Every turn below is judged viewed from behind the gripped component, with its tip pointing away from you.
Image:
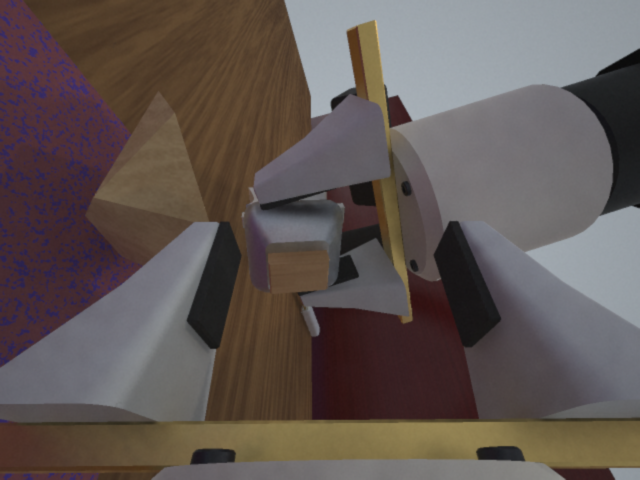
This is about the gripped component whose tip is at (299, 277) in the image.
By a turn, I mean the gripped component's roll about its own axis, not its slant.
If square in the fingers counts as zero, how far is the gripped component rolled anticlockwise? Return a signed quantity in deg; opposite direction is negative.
17.4
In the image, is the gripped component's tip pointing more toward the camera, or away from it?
Toward
